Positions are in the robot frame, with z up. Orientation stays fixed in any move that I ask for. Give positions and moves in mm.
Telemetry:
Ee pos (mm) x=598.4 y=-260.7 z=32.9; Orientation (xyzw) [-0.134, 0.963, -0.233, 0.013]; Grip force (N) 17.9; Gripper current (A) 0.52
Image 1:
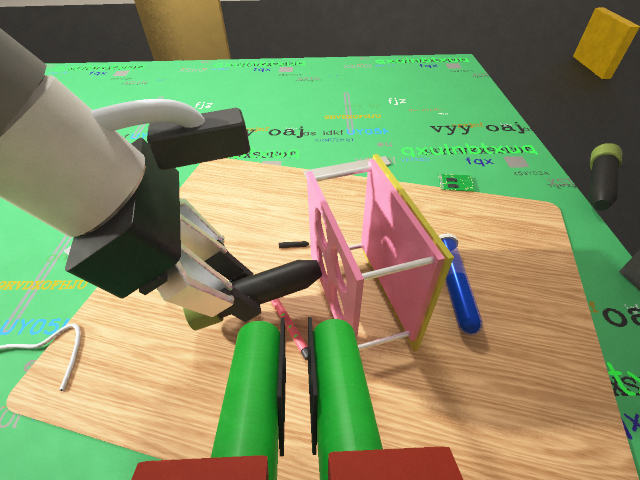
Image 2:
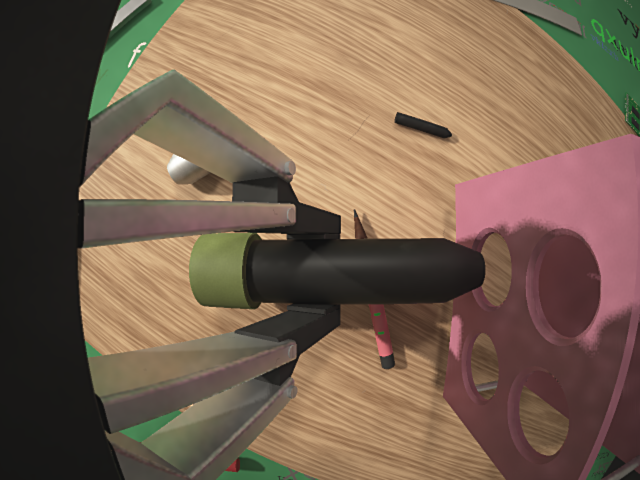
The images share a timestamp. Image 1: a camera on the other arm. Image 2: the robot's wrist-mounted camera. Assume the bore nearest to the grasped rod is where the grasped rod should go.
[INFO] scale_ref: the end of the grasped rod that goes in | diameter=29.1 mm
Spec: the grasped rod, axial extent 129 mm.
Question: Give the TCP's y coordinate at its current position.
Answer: -260.7 mm
